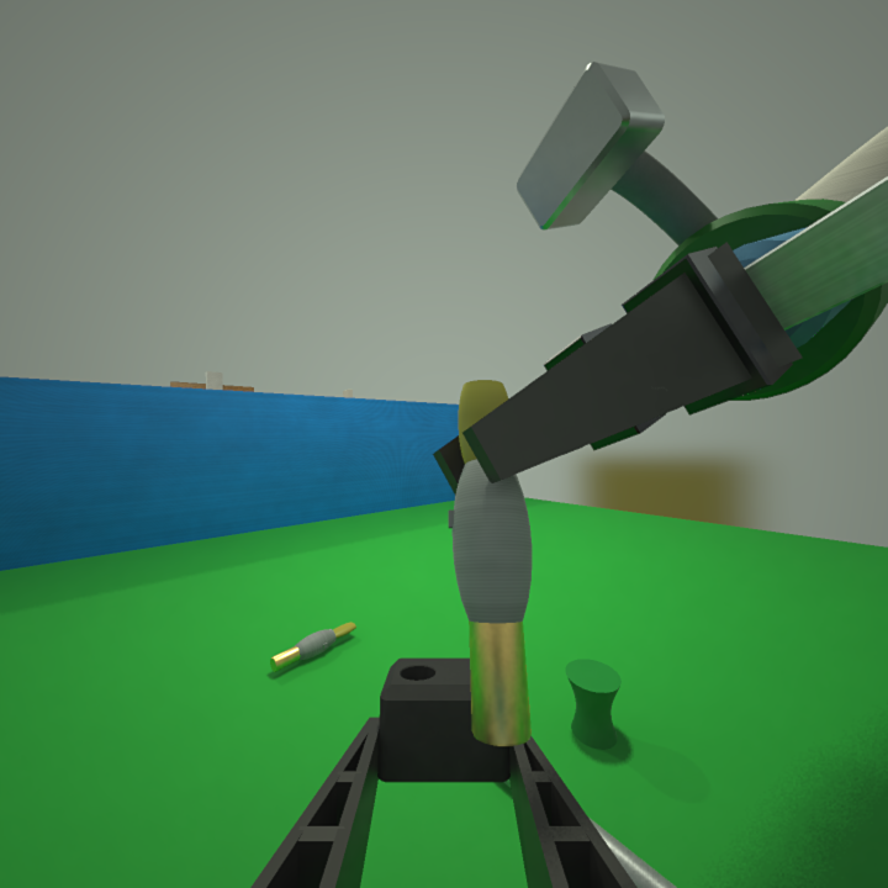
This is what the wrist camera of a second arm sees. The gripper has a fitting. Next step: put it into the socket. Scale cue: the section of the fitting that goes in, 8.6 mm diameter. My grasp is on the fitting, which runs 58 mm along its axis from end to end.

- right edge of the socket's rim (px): [435, 672]
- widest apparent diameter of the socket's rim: 35 px
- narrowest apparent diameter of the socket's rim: 15 px
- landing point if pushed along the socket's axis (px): [503, 798]
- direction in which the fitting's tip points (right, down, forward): [0.01, 0.93, -0.36]
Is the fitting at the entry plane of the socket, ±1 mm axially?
no
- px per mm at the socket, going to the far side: 1.7
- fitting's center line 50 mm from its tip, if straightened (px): [492, 405]
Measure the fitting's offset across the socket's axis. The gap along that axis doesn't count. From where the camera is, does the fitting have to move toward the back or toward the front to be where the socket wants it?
back
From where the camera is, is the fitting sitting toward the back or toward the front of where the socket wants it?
front
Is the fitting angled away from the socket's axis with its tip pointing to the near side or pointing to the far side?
near side
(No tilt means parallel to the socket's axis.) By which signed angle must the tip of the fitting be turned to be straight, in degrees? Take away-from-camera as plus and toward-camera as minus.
+10°
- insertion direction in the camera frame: [0.00, 0.98, -0.20]
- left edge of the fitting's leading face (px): [473, 734]
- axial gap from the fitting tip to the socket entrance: 7.9 mm
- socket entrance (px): [418, 672]
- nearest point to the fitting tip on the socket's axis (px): [418, 638]
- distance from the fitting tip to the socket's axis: 44.1 mm
